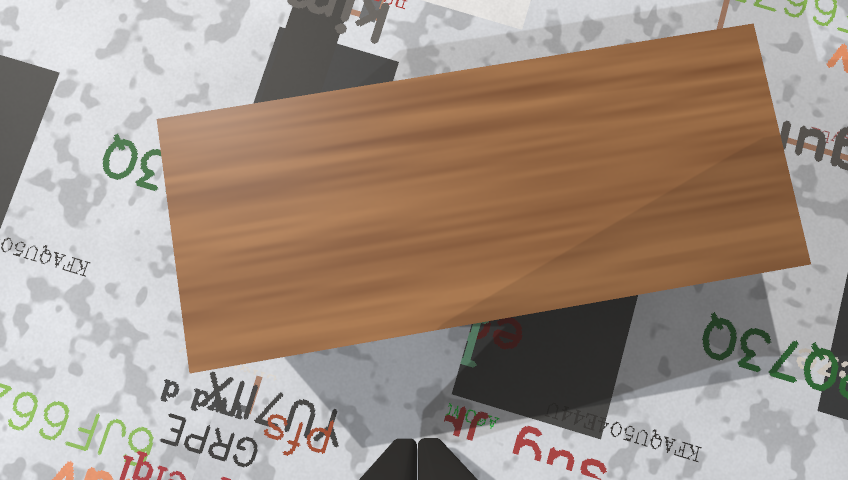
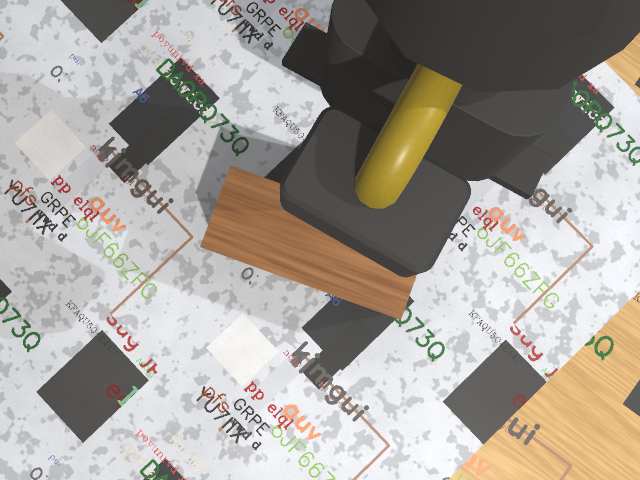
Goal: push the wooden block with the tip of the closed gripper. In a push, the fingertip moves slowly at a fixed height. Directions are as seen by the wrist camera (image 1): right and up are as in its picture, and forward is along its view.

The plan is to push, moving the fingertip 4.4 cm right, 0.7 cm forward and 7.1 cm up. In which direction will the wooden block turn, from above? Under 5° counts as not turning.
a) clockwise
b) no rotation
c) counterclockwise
c
